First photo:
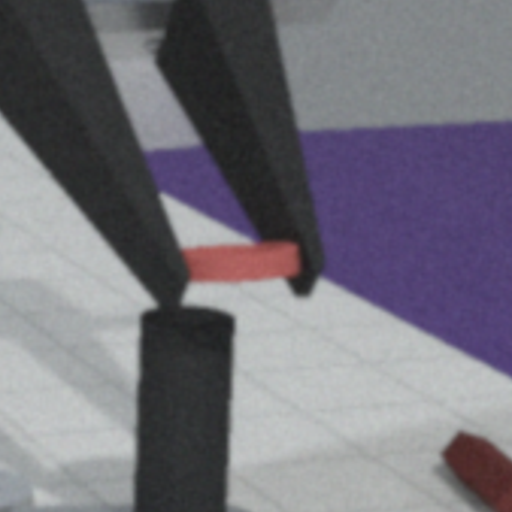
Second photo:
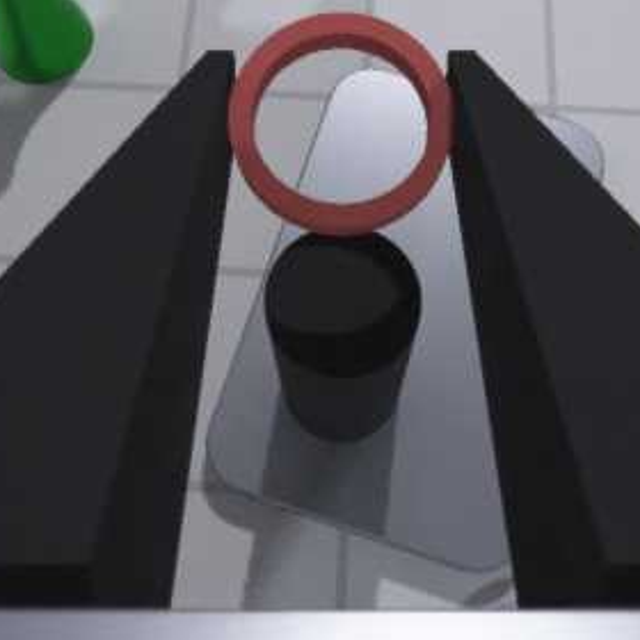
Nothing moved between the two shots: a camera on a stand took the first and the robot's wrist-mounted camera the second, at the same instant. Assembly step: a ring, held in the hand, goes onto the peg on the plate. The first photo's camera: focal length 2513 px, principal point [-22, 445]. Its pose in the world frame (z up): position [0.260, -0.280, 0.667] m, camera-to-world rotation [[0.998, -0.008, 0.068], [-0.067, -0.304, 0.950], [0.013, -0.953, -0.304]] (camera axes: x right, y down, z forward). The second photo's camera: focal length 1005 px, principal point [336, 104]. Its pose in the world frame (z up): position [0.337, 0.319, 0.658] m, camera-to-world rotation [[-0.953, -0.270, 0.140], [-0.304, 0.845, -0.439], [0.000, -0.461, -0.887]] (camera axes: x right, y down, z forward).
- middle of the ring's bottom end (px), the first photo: [230, 276]
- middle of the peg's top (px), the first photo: [187, 316]
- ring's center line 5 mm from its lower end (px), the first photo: [229, 254]
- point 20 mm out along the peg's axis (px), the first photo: [191, 232]
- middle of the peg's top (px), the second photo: [342, 298]
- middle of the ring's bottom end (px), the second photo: [340, 128]
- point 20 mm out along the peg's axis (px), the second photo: [343, 252]
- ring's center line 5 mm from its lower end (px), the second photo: [341, 118]
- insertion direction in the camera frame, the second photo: [0.00, 0.46, 0.89]
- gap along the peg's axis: 14.2 mm
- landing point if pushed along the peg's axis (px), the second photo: [340, 170]
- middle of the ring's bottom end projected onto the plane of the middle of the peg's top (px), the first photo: [227, 337]
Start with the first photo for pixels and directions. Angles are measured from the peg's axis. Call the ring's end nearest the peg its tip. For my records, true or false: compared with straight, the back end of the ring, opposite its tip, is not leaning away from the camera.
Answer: False
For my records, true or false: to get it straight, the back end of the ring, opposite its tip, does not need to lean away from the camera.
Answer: True
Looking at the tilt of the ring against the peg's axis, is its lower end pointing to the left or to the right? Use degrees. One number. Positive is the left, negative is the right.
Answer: -5
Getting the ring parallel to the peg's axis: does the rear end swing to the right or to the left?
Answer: right
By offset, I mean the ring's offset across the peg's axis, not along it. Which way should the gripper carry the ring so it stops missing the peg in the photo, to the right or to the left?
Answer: It should carry it to the left.
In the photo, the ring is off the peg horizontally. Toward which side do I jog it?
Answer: The left side
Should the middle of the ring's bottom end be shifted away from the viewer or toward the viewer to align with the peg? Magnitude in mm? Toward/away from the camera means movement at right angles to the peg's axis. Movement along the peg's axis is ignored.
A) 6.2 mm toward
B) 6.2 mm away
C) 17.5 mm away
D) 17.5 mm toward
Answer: C
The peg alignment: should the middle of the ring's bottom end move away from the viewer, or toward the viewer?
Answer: away
